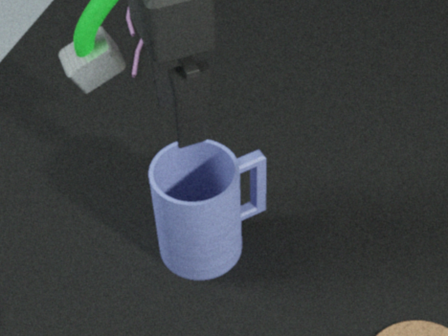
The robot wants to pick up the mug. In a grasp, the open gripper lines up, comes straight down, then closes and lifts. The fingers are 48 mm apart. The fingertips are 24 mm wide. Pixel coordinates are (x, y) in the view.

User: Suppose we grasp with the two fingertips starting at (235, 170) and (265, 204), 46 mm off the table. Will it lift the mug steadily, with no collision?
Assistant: Yes
